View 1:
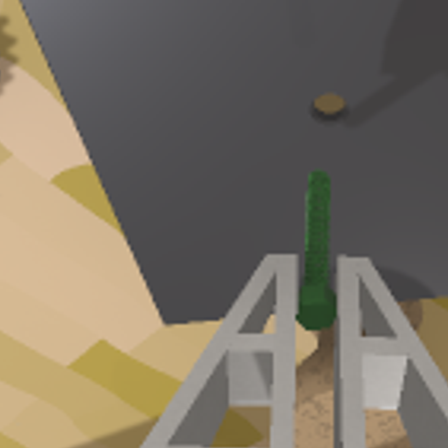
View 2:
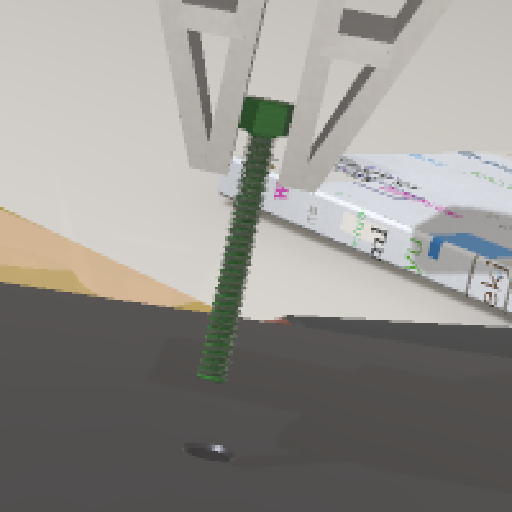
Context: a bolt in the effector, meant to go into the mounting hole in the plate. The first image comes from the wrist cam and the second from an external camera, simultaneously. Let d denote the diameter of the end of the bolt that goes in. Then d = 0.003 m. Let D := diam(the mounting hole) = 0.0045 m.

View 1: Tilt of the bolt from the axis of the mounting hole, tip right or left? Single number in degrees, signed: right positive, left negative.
0

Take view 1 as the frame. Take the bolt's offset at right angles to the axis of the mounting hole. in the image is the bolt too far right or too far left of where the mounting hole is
too far left

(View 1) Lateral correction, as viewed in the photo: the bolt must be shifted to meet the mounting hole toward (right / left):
Right

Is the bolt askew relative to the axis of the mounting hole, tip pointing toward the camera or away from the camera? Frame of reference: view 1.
away

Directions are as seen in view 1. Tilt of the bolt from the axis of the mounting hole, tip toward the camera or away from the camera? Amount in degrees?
away, 7°

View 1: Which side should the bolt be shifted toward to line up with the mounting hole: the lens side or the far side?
the lens side

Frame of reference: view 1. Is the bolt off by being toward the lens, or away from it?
Away from the lens, 4.6 mm.
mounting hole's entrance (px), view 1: [329, 109]
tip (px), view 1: [318, 178]
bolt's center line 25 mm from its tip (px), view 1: [315, 308]
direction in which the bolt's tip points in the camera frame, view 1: [0.02, -0.69, 0.73]
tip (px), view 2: [211, 379]
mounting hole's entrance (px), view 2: [208, 451]
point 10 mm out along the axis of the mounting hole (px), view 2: [230, 353]
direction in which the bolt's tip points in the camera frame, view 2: [-0.17, 0.96, 0.24]
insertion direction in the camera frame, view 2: [-0.15, 0.92, 0.36]
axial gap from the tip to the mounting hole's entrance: 8.4 mm
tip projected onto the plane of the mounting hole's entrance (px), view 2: [193, 463]
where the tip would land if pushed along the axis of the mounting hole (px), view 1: [319, 135]

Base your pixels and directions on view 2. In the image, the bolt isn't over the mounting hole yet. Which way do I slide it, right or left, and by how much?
Right, 1.2 mm

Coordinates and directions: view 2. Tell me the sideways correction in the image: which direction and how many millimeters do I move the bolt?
Right, 1.2 mm

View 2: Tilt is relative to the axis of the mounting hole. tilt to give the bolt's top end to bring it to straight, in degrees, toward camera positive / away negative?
+7°

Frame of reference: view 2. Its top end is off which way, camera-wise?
Away from the camera.

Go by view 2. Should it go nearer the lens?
No
